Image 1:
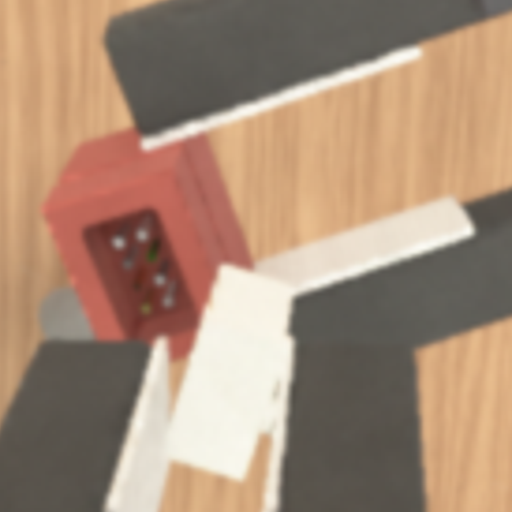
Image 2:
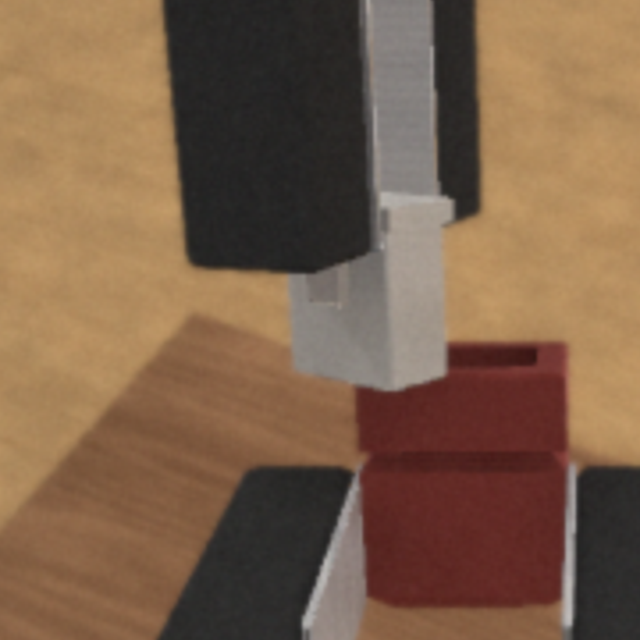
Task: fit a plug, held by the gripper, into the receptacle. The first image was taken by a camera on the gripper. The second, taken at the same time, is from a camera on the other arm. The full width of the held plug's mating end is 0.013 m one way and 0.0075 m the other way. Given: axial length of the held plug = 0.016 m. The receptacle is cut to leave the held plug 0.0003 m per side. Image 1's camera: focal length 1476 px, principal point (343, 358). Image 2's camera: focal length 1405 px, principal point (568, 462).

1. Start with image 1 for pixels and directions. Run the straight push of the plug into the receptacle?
No. Roll the plug 36° anticlockwise, as seen from its tail end. Shift the plug 10.7 mm to the left and 2.7 mm toward the viewer. Then slide it straight in.
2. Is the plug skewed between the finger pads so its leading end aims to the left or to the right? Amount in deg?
Right, 1°
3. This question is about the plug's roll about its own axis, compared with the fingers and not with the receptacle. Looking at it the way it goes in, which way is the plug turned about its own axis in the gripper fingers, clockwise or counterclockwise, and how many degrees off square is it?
18° clockwise
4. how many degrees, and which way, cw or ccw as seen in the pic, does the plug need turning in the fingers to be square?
18° ccw
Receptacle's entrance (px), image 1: (141, 278)
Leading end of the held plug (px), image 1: (239, 330)
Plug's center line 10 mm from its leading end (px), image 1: (229, 373)
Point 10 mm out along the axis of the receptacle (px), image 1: (127, 318)
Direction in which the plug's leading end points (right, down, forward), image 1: [0.02, -0.42, 0.91]
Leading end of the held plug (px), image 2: (369, 374)
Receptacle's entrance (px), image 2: (466, 356)
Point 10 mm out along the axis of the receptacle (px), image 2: (462, 253)
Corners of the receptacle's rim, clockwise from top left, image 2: (400, 347), (538, 346), (535, 366), (389, 367)
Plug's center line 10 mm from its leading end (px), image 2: (364, 265)
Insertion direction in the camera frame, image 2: [0.01, 0.95, 0.31]
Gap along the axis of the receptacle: 0.2 mm
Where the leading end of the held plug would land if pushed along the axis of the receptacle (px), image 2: (369, 376)
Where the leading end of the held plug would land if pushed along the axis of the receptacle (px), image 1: (239, 329)
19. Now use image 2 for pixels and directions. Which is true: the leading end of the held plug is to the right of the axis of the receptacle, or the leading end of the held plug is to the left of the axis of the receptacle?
Left
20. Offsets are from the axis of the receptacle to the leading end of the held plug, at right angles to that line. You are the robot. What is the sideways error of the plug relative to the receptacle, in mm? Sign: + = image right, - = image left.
-9.1 mm
